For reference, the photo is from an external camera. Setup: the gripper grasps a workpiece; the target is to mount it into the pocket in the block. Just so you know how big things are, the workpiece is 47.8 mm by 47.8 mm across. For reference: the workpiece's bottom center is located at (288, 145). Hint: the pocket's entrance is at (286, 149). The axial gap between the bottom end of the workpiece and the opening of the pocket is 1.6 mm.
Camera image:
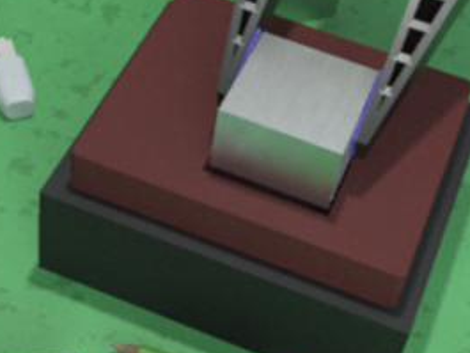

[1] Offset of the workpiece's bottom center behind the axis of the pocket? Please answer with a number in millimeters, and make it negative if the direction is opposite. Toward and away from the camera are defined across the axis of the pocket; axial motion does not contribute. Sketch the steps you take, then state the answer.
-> Bottom at (288, 145), pocket at (286, 149)
Gap along the axis ≈ 1.6 mm
Pushed straight in, it lands at (287, 148)
Its miss has a component of 1.0 px away from the viewer
Scale that way ≈ 1.83 px/mm
Offset = 1.0 / 1.83 = 0.5 mm
Answer: 0.5

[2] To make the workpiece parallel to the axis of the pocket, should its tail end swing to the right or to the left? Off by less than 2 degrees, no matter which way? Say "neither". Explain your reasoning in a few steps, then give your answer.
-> Bottom at (288, 145)
30 mm back along its center line: (301, 91)
If it were straight, that would be at (300, 90)
The difference has a component of 0.5 px to the right
At about 2.7 px/mm, that's 0.5 / 2.7 = 0.2 mm
Its tail end leans asin(0.2 / 30) = 0° that way
Answer: neither

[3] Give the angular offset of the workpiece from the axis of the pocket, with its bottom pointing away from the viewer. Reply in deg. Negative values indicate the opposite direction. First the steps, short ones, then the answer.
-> Bottom at (288, 145)
30 mm back along its center line: (301, 91)
If it were straight, that would be at (300, 90)
The difference has a component of 0.0 px toward the viewer
At about 1.84 px/mm, that's 0.0 / 1.84 = 0.0 mm
Its tail end leans asin(0.0 / 30) = 0° that way
Answer: 0

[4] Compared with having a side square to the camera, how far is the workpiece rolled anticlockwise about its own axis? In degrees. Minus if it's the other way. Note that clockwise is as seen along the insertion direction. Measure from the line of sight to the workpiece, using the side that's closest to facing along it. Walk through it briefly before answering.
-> Across its bottom, its midline runs from (231, 125) to (346, 166)
Square to the camera, that would run from (228, 131) to (348, 160)
So it's rolled about 9° clockwise
Answer: -9

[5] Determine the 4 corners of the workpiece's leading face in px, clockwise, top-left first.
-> (251, 87), (363, 127), (327, 209), (208, 165)
